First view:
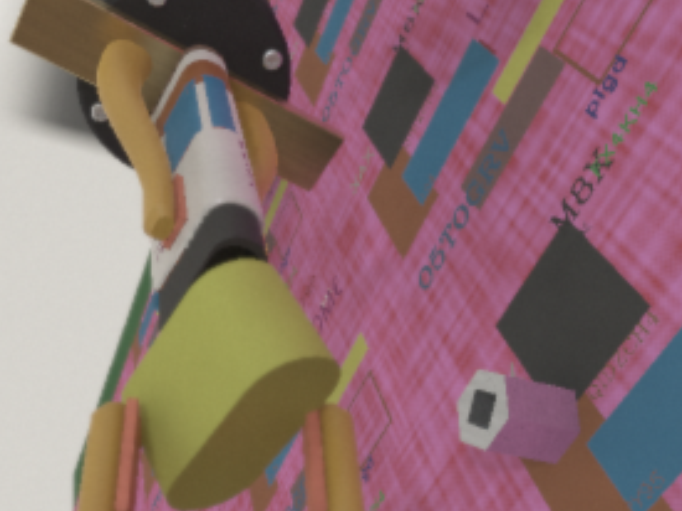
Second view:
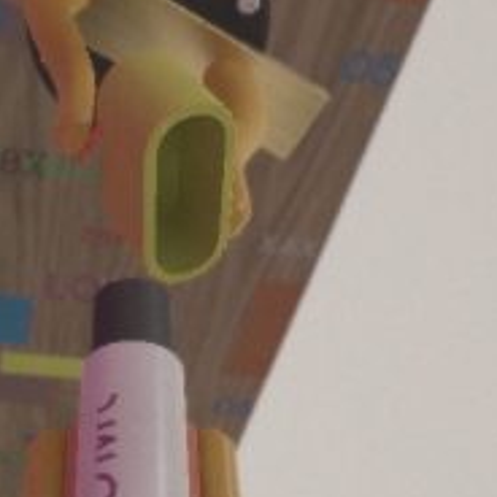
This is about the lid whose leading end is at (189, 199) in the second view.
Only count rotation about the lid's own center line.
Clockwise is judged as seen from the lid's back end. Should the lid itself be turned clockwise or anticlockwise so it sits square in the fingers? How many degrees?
Anticlockwise, 33°
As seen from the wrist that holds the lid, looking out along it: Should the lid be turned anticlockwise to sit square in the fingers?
Yes
